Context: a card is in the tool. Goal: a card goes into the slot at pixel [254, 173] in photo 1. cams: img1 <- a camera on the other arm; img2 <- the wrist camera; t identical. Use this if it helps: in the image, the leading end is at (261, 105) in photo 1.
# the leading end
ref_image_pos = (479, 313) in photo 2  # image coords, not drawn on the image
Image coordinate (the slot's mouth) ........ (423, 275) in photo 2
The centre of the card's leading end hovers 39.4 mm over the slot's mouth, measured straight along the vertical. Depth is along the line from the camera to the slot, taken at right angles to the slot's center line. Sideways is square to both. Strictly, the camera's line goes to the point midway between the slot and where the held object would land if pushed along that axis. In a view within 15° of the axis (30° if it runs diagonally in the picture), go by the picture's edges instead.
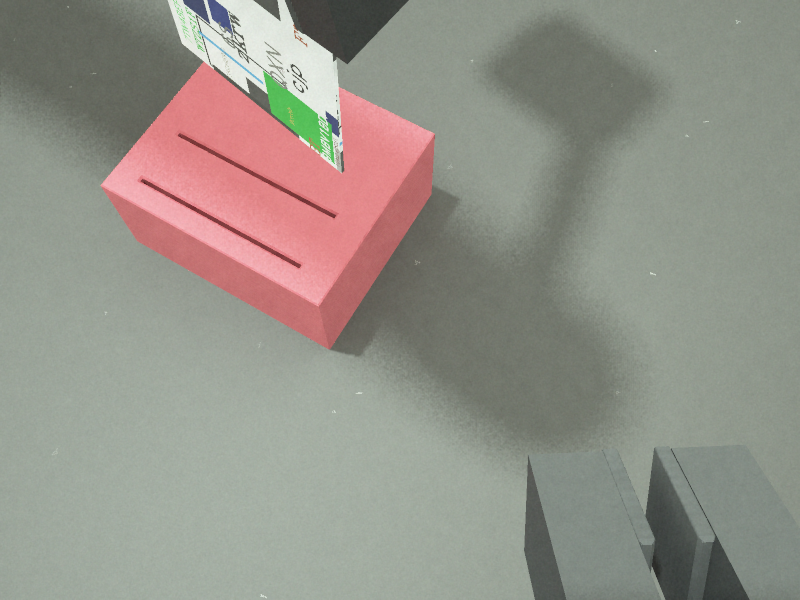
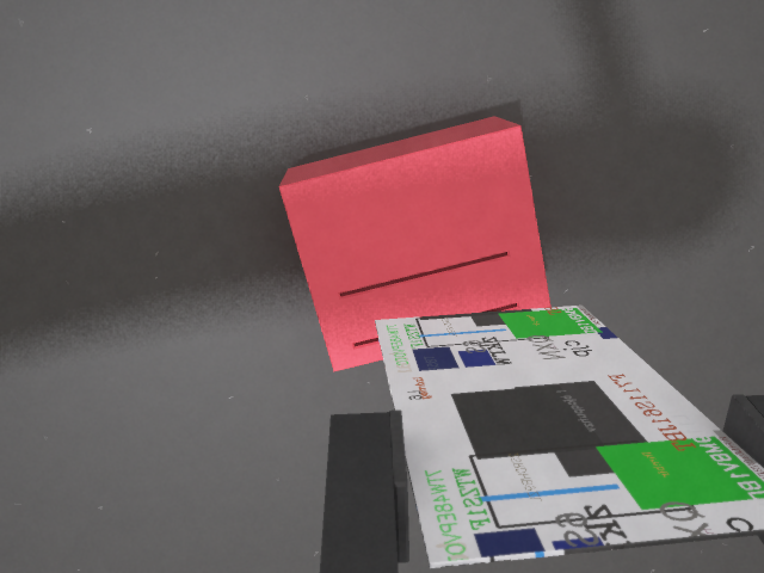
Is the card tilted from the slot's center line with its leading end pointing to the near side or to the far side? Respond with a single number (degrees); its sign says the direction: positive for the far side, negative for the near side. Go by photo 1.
+2
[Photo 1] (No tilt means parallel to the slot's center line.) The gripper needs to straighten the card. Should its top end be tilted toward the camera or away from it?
away
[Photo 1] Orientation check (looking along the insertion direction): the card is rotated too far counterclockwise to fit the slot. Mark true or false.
False
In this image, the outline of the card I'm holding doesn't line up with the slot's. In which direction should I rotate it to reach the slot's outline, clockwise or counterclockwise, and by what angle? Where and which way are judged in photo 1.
Counterclockwise, 11°.
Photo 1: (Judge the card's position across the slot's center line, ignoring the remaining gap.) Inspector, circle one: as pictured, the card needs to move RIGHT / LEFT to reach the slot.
Left
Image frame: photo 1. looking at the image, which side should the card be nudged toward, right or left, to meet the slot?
left
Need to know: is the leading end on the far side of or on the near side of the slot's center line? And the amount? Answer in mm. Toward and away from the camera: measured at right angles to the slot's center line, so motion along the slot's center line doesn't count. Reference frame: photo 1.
8 mm to the near side
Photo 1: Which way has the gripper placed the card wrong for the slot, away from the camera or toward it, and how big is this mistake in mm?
Toward the camera, 8 mm.
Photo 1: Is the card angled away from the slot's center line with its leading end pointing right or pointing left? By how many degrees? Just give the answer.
1° left
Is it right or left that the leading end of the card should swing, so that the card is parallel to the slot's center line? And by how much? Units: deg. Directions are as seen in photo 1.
1° right
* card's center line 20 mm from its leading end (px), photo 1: (249, 52)
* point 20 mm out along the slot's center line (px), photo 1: (242, 133)
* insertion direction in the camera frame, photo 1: [0.01, 0.38, 0.92]
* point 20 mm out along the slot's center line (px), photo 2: (432, 296)
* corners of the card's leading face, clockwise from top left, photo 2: (380, 319), (576, 305), (576, 308), (380, 322)
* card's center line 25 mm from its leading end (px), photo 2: (506, 354)
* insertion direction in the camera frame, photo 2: [-0.06, -0.32, 0.94]
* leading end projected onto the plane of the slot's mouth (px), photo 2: (454, 268)
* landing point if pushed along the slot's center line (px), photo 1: (283, 189)
